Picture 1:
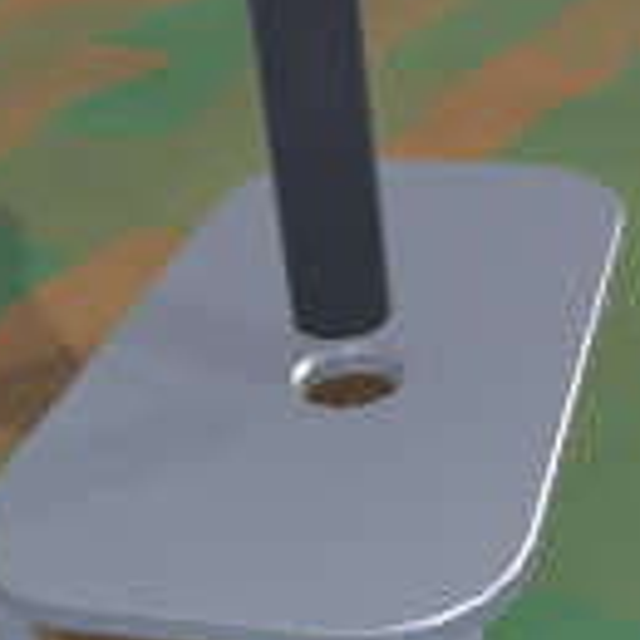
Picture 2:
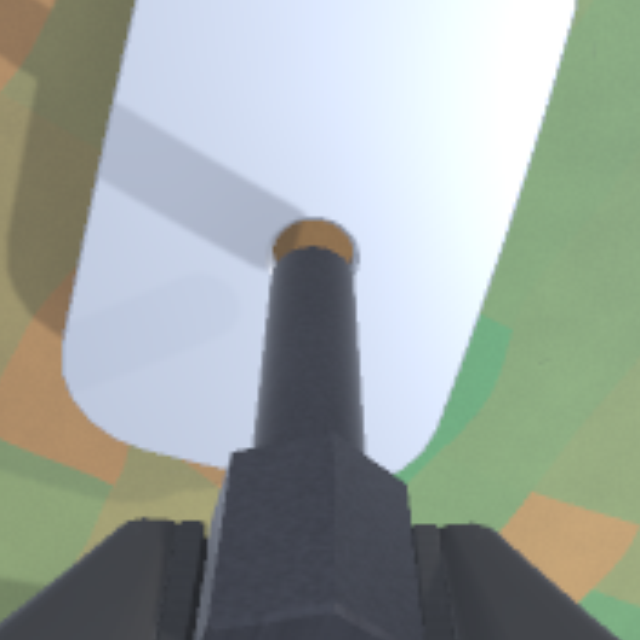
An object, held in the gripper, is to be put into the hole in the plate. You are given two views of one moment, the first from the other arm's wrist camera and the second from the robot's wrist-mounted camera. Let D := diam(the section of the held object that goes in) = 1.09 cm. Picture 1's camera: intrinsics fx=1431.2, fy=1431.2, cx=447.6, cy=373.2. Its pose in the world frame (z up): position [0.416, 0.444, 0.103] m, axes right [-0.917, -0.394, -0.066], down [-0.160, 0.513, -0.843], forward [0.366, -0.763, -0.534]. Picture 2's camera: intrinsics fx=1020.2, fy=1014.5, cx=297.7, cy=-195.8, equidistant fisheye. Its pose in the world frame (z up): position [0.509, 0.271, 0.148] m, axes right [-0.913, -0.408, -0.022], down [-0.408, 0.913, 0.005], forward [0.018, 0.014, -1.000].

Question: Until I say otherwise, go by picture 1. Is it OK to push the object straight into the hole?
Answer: Yes. It's lined up and straight, so guide it straight in.

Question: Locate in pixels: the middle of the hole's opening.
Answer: (348, 375)

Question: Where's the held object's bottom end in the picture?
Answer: (341, 313)

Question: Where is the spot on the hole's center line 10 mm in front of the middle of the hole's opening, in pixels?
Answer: (339, 296)

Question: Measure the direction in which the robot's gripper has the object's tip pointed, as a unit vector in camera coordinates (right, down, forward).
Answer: [0.07, 0.84, 0.53]

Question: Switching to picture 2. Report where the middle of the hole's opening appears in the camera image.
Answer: (312, 258)

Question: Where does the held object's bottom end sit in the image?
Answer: (312, 282)

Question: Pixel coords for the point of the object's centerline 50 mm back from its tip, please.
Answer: (306, 530)

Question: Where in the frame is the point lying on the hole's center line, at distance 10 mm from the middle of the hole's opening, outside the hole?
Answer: (312, 291)

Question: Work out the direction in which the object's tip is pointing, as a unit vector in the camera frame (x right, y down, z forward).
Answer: [0.02, -0.01, 1.00]

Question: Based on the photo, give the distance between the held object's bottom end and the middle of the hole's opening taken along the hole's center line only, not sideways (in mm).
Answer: 7.8 mm

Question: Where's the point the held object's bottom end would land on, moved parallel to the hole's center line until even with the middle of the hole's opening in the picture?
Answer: (313, 257)

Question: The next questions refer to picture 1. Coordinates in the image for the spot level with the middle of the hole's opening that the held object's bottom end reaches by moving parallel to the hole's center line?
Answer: (349, 374)

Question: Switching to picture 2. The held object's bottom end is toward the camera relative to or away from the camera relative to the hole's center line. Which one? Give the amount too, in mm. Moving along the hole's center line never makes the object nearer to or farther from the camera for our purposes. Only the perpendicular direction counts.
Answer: Toward, 0.1 mm
